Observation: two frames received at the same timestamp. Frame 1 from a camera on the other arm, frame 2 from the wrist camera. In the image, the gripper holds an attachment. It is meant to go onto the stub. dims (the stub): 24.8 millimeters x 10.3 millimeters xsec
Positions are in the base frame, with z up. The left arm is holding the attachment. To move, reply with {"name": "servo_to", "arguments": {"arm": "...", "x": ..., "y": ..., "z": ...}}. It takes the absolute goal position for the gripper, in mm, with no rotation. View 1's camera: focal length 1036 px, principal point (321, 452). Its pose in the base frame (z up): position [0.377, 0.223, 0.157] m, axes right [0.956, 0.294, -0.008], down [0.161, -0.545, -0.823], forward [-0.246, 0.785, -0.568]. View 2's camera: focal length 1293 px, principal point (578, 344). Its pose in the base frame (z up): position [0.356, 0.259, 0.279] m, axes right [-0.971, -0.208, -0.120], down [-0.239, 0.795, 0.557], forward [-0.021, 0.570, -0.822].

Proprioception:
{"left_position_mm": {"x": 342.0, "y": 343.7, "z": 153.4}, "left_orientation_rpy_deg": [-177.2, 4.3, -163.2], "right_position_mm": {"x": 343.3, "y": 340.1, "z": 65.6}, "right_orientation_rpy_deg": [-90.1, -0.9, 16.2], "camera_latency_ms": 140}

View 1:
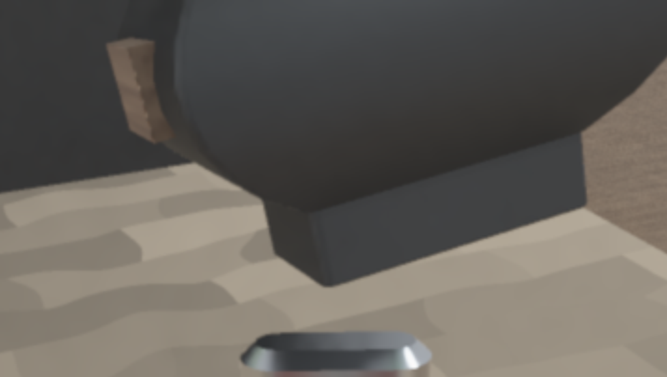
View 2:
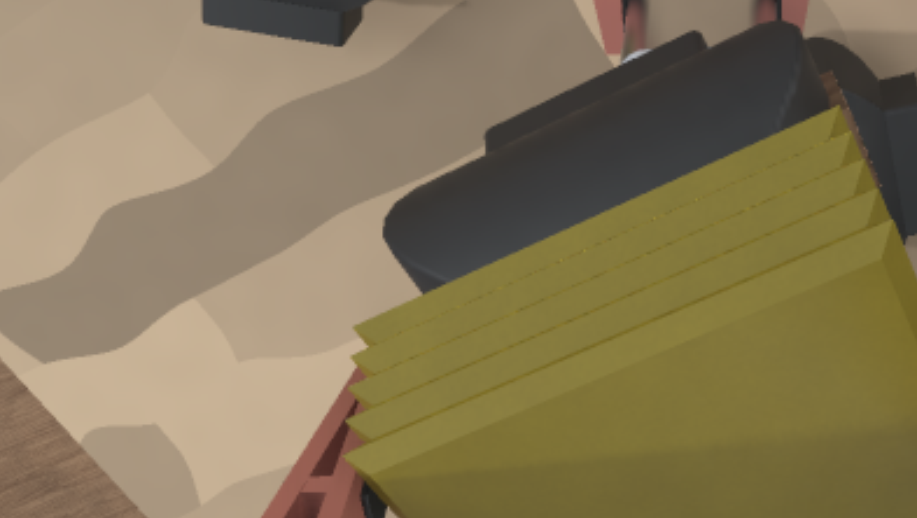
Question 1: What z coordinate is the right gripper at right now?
65.6 mm
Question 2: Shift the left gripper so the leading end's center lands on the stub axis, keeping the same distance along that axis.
{"name": "servo_to", "arguments": {"arm": "left", "x": 331.0, "y": 341.1, "z": 153.1}}
